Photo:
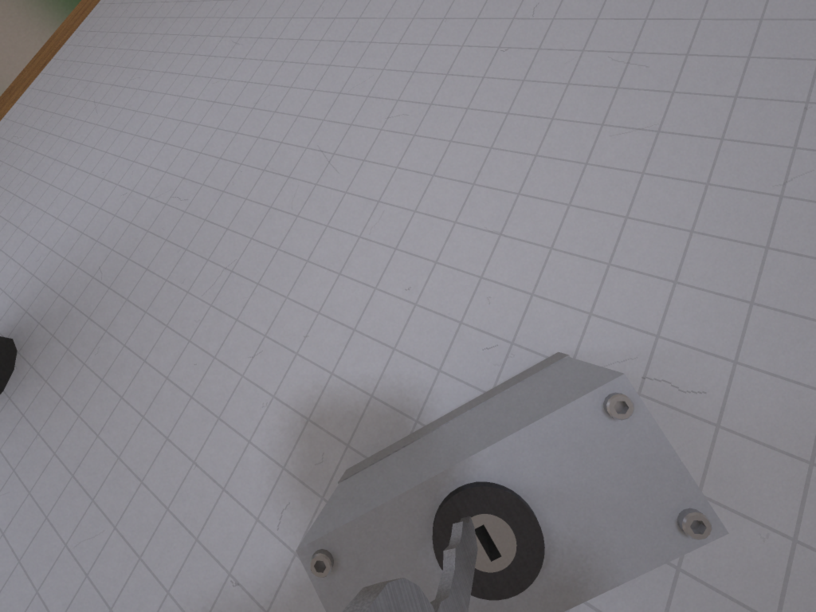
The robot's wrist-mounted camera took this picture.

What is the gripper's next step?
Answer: Swing the gripped key's back end 11 degrees right and 6 degrees away from the camera, pivoting on its tip. Turn it 8 degrees counterclockwise, as seen from its back end. Move the gripped key 4 mm right and 10 mm away from the camera. Then slide it straight in.
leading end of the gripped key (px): (467, 522)
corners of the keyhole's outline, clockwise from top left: (473, 529), (483, 524), (501, 556), (491, 561)
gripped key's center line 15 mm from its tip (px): (456, 571)
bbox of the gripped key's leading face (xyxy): [460, 516, 474, 529]
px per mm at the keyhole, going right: 4.3
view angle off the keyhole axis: 35 degrees
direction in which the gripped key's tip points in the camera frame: [0.32, 0.12, 0.94]
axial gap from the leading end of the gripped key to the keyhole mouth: 7 mm
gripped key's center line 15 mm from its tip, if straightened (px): (474, 582)
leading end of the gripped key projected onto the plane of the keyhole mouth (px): (465, 502)
